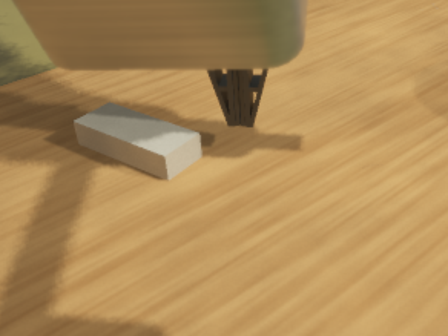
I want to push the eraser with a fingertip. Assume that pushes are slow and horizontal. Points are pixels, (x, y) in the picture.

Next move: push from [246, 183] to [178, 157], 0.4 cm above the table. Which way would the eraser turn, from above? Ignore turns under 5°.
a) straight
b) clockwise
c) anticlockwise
a
